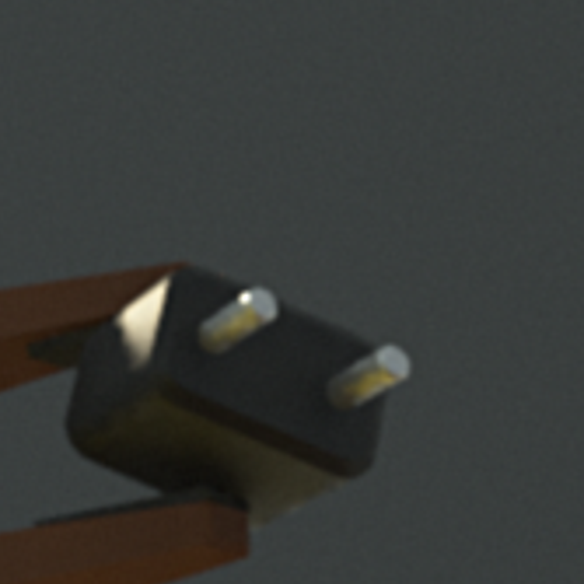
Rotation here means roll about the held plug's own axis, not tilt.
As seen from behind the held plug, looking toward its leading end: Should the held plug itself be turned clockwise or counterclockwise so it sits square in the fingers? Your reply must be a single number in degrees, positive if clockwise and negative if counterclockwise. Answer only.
17
